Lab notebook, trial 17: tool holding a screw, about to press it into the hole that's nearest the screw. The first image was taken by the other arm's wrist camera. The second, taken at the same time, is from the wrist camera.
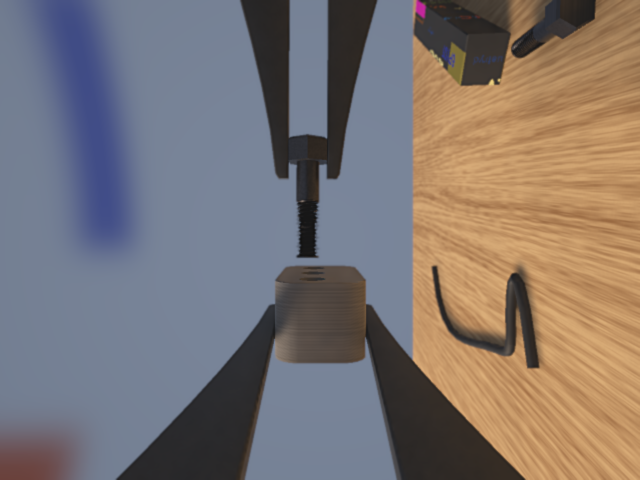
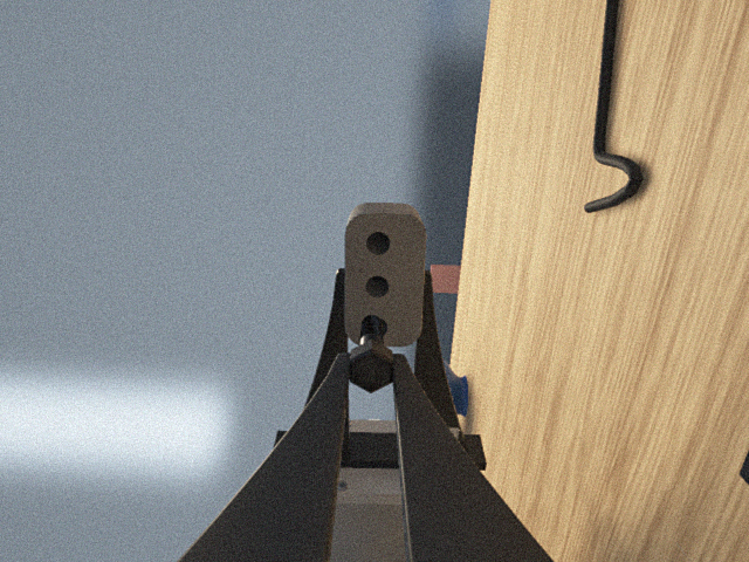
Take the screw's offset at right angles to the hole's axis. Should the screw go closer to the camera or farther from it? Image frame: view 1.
Closer
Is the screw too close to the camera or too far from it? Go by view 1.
Too far
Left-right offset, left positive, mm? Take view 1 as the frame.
2 mm
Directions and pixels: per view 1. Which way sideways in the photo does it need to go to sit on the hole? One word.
right
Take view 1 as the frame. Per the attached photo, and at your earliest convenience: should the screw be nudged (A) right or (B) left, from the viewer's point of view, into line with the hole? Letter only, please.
A
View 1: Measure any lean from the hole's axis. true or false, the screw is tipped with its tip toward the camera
true
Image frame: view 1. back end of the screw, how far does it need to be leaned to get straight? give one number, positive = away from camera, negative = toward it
-2°
